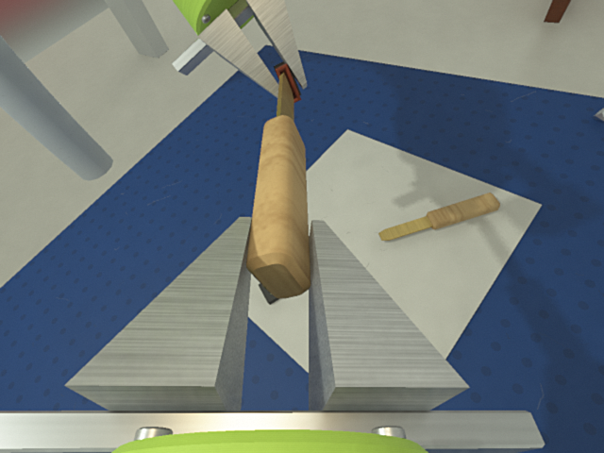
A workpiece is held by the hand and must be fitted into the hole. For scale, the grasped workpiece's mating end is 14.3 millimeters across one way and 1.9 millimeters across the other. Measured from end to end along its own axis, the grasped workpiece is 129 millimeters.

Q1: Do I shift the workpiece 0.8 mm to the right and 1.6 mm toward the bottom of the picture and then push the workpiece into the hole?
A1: No. Swing the workpiece's tail end 2° to the right and 18° toward the top of the picture, pivoting on its leading end. Then make that move, and push it straight in.

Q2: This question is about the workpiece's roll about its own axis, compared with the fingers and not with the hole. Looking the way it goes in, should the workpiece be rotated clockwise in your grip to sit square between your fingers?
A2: Yes

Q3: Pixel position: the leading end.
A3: (287, 82)

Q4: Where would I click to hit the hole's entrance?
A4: (288, 85)

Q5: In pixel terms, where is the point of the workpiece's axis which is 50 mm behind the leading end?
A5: (285, 129)

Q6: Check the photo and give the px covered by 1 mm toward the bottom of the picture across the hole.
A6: 2.0

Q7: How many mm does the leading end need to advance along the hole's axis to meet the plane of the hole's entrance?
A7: Can't tell exactly when looking along the axis: probably 0 to 9 mm. A side view would help.

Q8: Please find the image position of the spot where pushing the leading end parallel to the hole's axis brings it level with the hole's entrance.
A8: (287, 82)

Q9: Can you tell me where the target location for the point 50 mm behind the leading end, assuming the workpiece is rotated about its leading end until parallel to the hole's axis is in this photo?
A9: (288, 90)
